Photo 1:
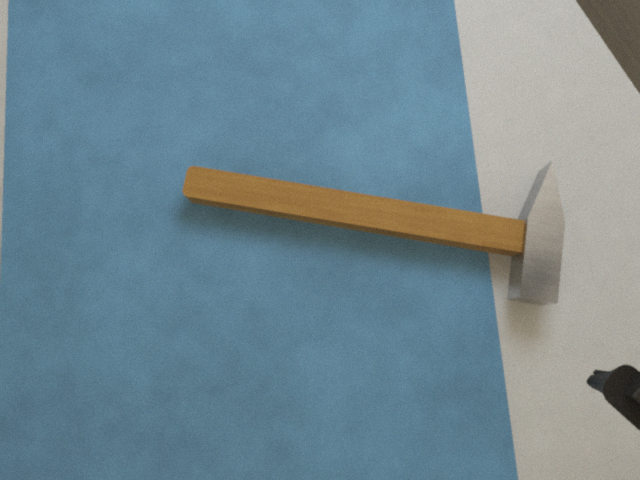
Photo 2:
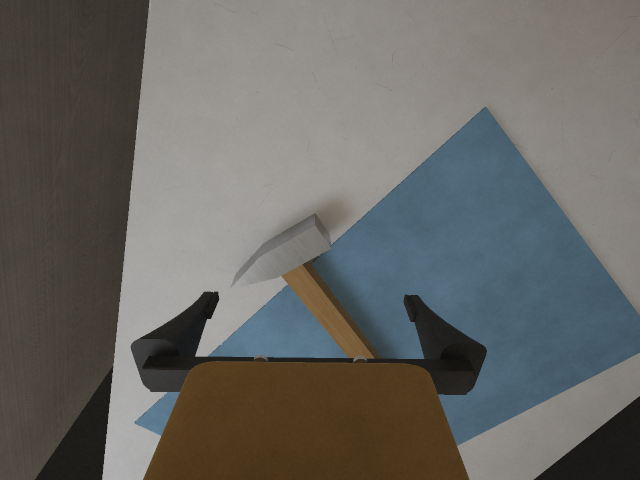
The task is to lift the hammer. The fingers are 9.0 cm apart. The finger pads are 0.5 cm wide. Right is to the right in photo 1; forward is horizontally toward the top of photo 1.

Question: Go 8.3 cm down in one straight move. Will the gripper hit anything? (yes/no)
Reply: no
